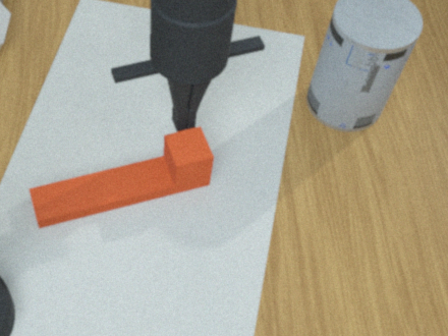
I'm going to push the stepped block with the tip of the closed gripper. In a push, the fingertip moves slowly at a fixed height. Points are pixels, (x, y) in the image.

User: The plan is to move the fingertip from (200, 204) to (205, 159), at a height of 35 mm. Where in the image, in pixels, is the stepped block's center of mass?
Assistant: (142, 176)

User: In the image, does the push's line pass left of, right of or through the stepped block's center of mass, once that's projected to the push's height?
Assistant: Right of it

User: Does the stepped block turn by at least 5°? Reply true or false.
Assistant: true
